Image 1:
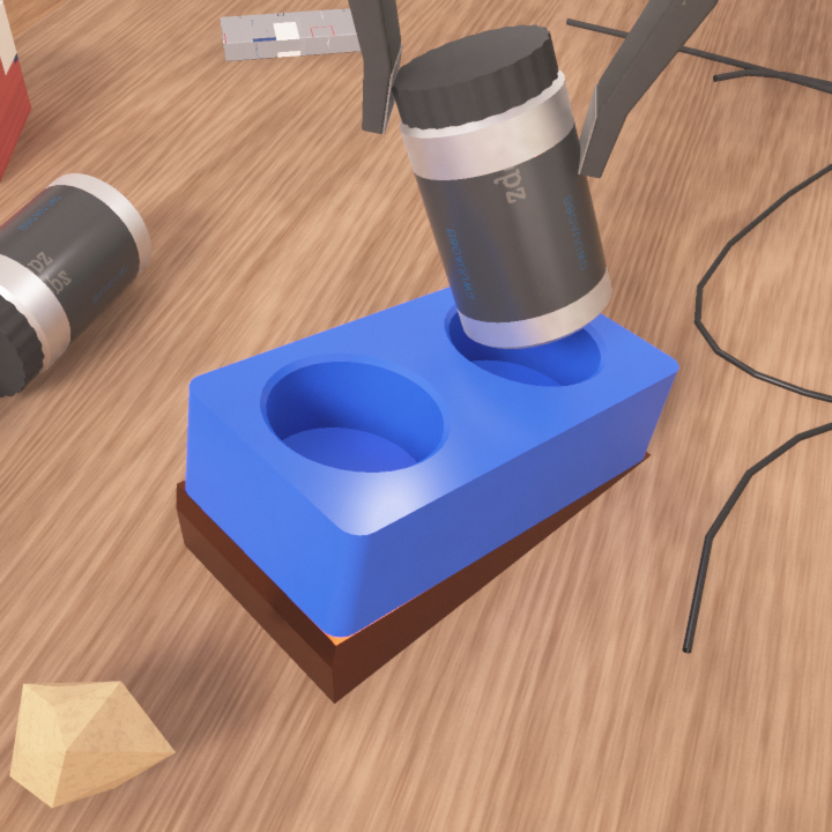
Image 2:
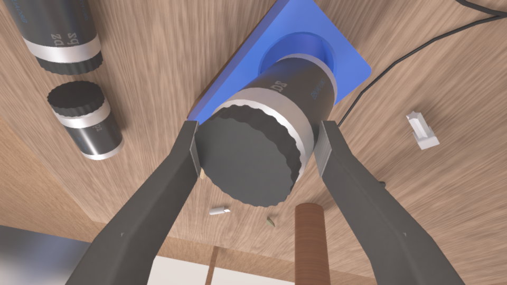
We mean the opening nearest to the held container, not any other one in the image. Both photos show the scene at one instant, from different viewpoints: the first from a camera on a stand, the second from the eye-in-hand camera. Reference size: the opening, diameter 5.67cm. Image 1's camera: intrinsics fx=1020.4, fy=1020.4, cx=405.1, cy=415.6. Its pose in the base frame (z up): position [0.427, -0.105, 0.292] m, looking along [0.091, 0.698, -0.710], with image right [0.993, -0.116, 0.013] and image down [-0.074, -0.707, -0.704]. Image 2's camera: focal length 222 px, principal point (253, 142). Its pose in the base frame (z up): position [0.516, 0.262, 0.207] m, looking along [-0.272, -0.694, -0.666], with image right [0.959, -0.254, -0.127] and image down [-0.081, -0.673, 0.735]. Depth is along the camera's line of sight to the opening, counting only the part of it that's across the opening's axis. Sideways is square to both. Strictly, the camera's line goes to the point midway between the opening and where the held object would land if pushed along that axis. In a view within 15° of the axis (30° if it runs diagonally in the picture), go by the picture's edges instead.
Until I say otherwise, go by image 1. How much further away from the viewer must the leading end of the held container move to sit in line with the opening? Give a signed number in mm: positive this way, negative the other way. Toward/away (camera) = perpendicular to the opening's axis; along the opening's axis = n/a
5.8
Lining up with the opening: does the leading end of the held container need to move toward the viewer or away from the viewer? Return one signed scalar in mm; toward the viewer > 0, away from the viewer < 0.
-5.8
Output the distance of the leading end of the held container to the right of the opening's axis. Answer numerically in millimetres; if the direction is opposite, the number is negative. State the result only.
1.2
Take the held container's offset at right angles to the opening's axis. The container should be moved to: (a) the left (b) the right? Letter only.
a
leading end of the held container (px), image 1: (537, 309)
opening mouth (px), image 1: (526, 336)
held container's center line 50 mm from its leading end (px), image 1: (501, 178)
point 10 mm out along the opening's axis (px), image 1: (532, 313)
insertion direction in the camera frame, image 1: [-0.16, 0.78, 0.60]
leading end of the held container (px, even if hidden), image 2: (299, 90)
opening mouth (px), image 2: (297, 74)
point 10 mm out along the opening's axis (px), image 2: (299, 79)
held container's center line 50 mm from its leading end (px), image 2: (273, 123)
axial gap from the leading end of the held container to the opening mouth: 15.2 mm
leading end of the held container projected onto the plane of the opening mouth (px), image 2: (296, 81)
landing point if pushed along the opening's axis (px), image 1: (527, 345)
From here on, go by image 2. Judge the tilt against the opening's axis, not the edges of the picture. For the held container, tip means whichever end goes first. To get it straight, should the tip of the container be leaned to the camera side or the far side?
Lean it 13° to the camera side.
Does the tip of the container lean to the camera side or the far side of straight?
It leans to the far side, by 13°.
